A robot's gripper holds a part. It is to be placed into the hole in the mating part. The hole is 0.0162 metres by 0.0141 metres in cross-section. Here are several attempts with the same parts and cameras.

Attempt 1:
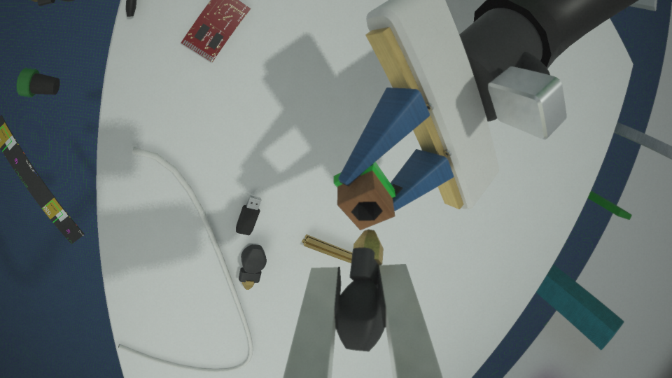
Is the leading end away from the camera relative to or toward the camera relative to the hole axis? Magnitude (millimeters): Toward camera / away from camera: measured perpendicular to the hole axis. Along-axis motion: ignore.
away, 5.3 mm

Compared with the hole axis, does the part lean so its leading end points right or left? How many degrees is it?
right, 9°

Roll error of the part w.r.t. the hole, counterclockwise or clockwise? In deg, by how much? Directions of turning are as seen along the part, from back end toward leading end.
clockwise, 13°

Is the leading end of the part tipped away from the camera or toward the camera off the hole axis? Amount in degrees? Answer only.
toward, 16°
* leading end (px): (370, 231)
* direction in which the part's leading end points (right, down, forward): [0.13, -0.86, 0.50]

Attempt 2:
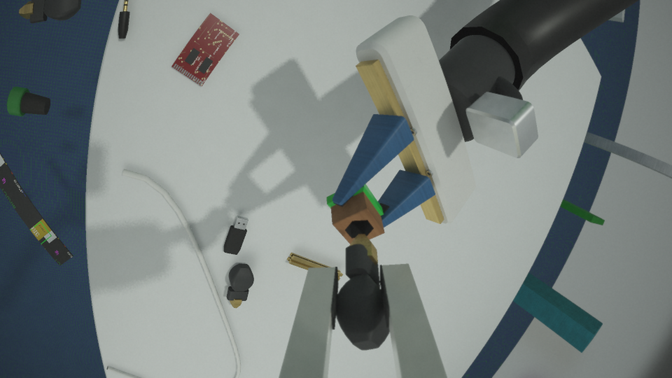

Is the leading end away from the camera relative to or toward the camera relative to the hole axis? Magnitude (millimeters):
toward, 5.2 mm

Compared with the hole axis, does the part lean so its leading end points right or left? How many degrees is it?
right, 5°

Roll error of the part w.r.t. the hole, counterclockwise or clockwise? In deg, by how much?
clockwise, 2°

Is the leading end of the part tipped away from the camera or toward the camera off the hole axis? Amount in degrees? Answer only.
toward, 2°
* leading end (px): (361, 237)
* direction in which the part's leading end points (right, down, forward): [0.01, -0.68, 0.73]

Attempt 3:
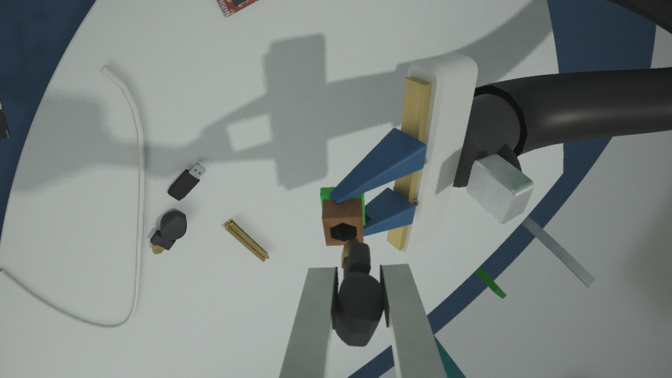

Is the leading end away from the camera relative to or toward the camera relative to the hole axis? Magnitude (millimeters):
away, 1.1 mm

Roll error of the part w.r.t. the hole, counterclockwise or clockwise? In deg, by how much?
clockwise, 14°

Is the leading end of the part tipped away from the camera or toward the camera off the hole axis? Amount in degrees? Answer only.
away, 9°
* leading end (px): (355, 241)
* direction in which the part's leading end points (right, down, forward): [0.01, -0.56, 0.83]

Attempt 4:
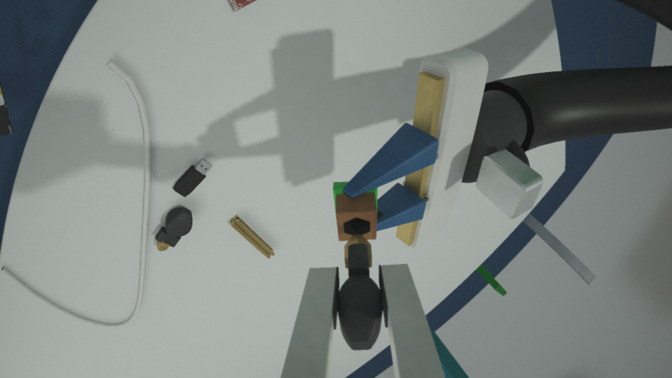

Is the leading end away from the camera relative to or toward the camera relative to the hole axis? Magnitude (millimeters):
0.0 mm

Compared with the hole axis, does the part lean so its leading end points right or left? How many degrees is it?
0°

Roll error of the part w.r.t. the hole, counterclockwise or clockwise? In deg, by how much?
0°

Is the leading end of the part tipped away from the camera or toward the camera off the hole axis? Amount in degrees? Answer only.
0°
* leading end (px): (357, 237)
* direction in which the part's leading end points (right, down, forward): [0.01, -0.68, 0.73]

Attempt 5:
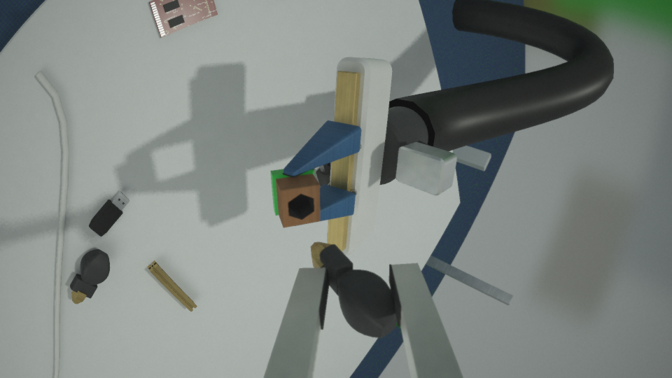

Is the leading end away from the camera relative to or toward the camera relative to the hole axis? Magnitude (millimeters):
away, 14.2 mm

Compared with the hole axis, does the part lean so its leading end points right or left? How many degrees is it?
left, 12°

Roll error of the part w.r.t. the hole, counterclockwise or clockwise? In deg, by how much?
counterclockwise, 8°

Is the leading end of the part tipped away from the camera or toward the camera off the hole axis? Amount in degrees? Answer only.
toward, 11°
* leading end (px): (315, 246)
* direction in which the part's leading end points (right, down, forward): [-0.57, -0.50, 0.65]

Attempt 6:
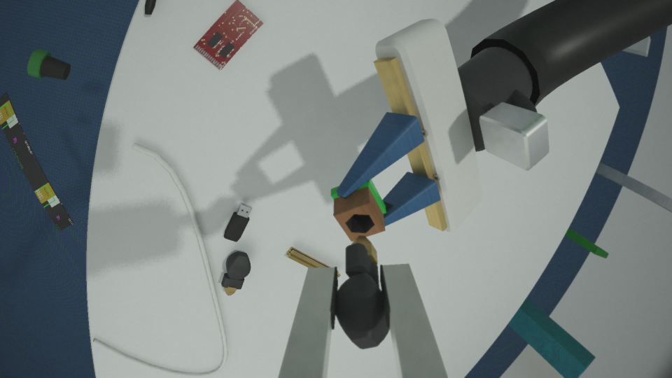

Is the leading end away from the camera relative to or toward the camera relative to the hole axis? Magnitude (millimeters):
toward, 0.1 mm

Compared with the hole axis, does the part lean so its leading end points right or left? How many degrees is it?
0°

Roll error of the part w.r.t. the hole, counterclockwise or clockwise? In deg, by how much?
0°

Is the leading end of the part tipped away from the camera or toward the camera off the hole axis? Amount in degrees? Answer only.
0°
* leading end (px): (361, 239)
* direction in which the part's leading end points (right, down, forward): [0.02, -0.63, 0.78]

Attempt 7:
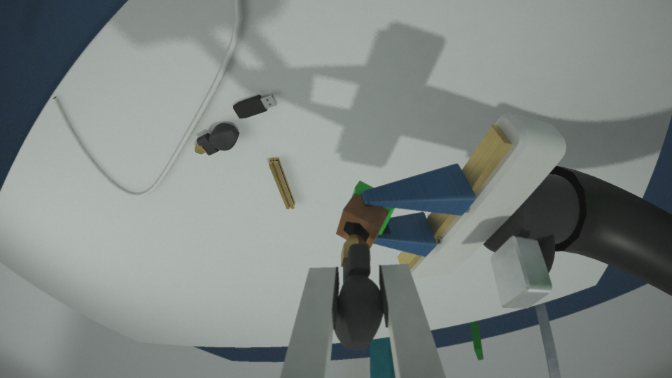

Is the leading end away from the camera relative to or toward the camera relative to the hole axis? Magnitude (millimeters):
toward, 2.0 mm

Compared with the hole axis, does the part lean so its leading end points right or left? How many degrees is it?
left, 26°

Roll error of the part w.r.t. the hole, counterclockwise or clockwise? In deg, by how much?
counterclockwise, 2°

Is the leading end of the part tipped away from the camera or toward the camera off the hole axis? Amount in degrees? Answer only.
away, 10°
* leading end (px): (354, 237)
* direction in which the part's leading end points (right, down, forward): [0.01, -0.68, 0.73]

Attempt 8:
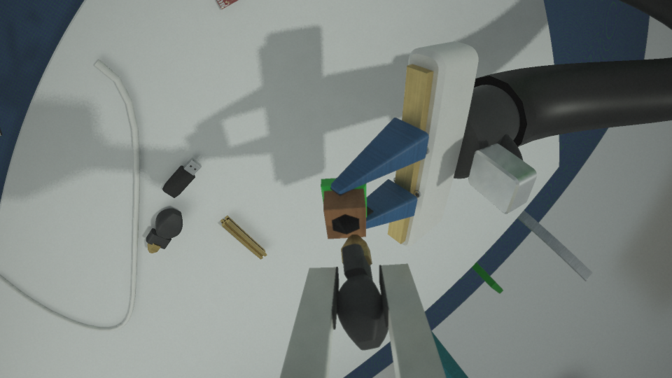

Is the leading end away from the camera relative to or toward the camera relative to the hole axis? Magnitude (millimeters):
away, 4.4 mm

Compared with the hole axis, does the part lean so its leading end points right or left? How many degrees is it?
left, 3°

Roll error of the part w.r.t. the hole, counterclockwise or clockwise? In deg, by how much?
counterclockwise, 15°

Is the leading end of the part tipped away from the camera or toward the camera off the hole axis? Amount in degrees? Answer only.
0°
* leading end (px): (354, 237)
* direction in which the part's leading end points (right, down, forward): [-0.07, -0.68, 0.73]
